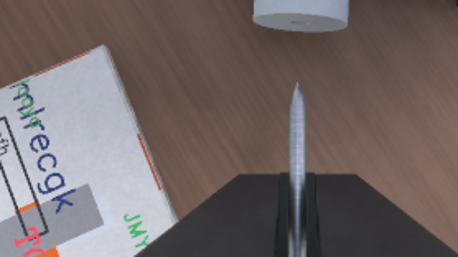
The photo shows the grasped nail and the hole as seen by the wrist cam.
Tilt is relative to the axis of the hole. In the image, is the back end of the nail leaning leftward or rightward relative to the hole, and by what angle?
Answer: Rightward, 3.4°
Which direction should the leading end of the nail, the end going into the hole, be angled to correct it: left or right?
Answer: right
